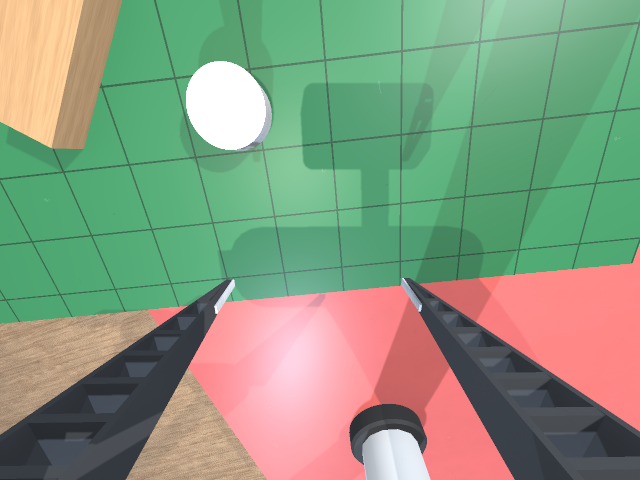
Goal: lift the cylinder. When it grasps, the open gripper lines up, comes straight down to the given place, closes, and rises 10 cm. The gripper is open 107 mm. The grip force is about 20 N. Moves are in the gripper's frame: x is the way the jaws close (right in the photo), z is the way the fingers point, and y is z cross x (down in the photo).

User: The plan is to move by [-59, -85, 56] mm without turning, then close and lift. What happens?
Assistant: It slips out as the fingers close.

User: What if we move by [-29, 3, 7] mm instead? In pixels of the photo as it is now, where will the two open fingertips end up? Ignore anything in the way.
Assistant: [195, 281] and [355, 280]

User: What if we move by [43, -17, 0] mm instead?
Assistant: [300, 257] and [472, 256]
